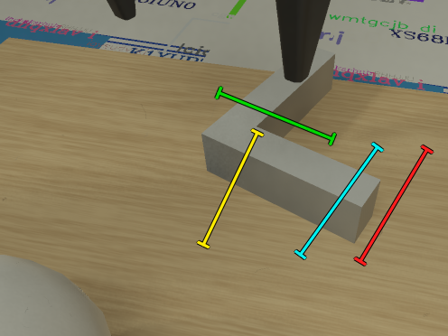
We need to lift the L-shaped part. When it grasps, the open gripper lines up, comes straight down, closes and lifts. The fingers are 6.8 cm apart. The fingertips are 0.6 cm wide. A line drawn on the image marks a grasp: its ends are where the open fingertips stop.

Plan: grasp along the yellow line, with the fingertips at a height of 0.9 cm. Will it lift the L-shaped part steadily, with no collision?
No.
